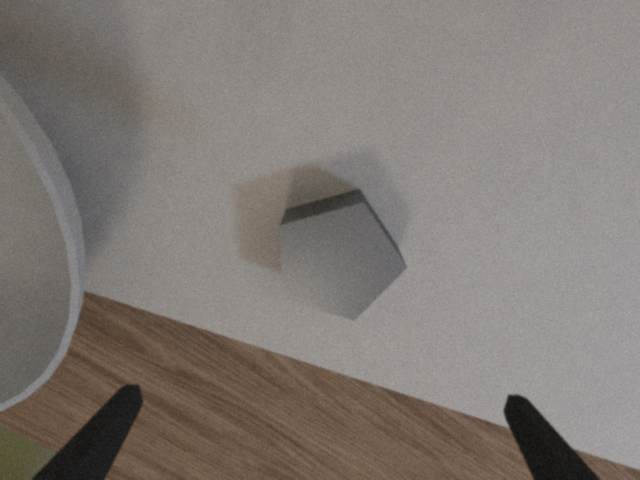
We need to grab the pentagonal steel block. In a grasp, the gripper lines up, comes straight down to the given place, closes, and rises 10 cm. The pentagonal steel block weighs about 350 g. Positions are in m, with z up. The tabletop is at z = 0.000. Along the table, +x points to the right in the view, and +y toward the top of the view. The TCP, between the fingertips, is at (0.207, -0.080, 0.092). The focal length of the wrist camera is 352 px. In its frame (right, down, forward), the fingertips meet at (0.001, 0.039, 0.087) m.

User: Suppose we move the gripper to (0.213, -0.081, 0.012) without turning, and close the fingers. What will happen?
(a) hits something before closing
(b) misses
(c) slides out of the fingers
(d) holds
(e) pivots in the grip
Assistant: d

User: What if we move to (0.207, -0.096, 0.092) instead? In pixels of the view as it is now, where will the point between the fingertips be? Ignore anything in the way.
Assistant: (321, 442)

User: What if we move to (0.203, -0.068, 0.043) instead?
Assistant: (313, 264)

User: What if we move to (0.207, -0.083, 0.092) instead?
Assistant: (322, 406)

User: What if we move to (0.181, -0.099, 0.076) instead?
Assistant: (238, 400)

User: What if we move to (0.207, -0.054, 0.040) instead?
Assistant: (324, 222)

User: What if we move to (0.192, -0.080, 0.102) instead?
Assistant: (254, 431)

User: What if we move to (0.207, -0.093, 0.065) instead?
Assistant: (323, 359)
